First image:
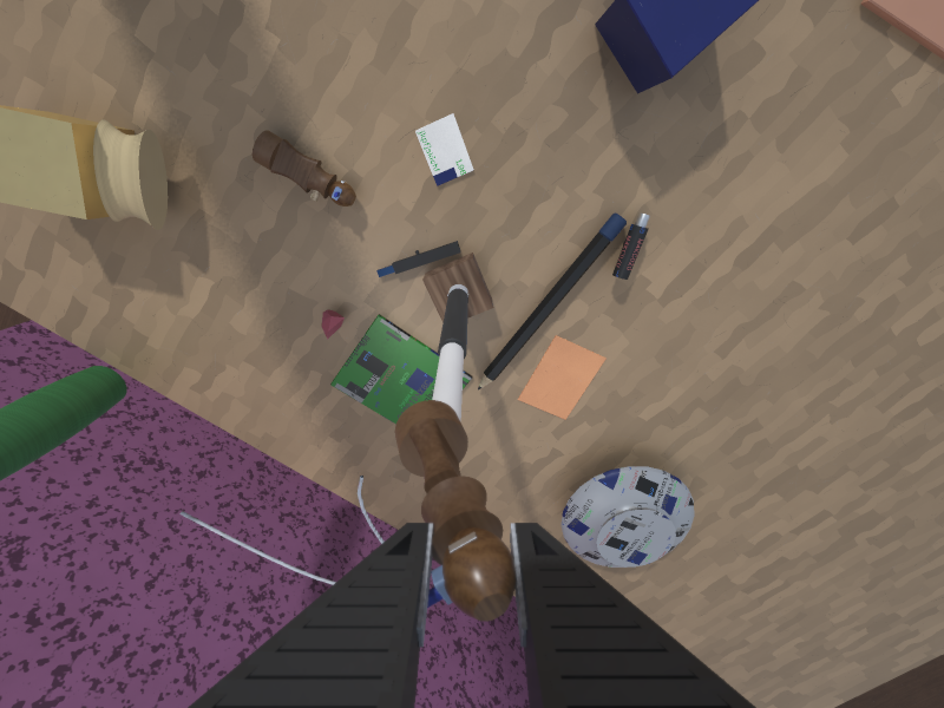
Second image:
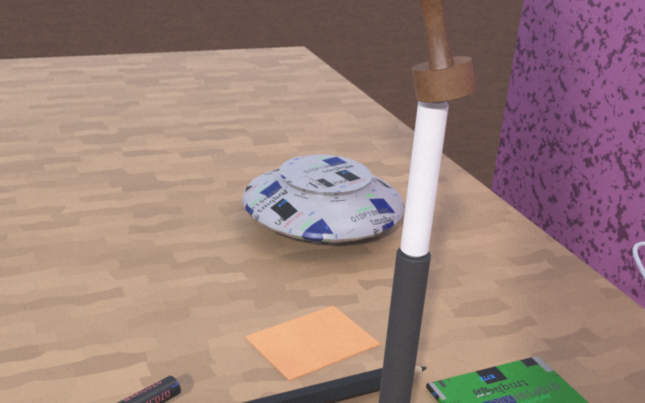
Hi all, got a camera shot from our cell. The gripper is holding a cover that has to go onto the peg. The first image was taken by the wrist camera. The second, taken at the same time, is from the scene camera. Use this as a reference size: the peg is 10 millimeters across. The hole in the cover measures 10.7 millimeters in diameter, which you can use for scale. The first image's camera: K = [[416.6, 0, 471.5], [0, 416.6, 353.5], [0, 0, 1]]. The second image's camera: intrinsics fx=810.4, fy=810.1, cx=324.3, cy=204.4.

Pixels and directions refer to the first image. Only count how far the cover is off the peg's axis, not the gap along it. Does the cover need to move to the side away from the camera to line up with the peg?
Yes

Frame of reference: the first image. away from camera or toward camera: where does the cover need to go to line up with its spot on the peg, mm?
away from camera, 1.6 mm

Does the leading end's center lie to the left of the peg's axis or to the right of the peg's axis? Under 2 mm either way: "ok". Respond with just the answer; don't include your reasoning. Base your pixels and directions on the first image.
left

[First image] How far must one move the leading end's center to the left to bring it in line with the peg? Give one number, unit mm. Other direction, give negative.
-4.9

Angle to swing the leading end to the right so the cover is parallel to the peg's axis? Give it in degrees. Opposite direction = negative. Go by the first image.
16

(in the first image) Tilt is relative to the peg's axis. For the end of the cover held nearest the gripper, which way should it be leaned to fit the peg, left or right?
left

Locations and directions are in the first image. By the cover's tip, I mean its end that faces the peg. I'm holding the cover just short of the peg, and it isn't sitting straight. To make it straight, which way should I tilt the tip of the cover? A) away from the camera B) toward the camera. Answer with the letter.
B

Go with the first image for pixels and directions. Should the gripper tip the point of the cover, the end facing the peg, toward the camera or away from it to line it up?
Toward the camera

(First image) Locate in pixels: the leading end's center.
(427, 428)

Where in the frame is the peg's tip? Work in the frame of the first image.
(444, 428)

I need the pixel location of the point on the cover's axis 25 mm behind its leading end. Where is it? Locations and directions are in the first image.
(447, 484)

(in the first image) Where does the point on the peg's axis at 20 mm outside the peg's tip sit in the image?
(439, 472)

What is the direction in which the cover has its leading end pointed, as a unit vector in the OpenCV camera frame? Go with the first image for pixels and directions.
[-0.29, -0.38, 0.88]

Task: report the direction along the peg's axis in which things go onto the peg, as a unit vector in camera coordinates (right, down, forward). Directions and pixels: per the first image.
[0.00, -0.40, 0.91]

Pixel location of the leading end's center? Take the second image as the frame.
(445, 95)

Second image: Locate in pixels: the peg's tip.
(433, 99)

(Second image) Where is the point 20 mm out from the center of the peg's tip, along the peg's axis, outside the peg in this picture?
(441, 39)

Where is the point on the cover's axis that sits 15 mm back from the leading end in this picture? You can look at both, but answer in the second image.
(439, 48)

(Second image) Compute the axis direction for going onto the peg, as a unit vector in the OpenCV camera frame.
[-0.07, 0.90, 0.44]

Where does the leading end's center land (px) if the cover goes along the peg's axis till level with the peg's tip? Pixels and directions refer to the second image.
(444, 104)

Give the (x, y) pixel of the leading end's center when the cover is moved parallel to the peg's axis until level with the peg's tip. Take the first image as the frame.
(428, 422)

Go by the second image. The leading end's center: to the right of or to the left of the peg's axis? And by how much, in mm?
right, 3.6 mm

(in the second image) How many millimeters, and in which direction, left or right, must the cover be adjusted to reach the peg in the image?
3.6 mm, left
